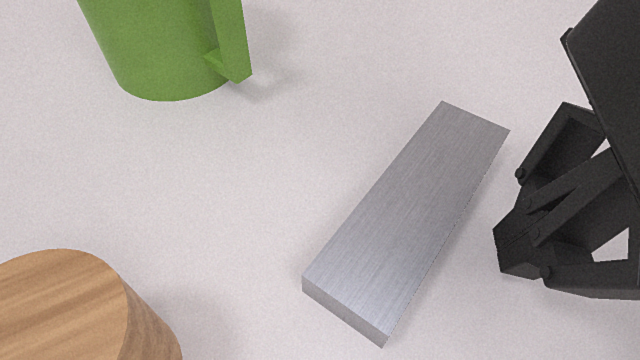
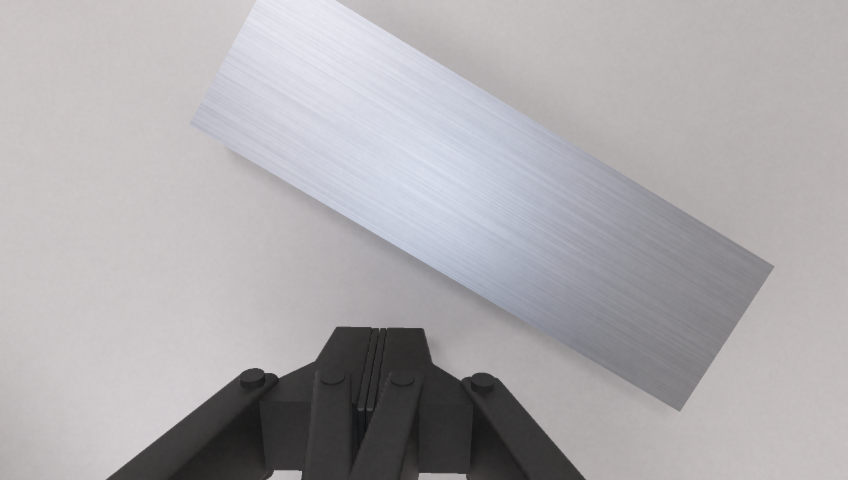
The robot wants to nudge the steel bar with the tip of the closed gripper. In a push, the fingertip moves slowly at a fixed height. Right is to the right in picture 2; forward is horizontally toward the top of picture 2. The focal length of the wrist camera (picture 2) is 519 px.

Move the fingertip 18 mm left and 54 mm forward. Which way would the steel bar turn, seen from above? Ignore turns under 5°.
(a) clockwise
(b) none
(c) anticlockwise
a

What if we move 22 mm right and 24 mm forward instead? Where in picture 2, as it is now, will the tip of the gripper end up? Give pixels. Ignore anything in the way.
(474, 257)
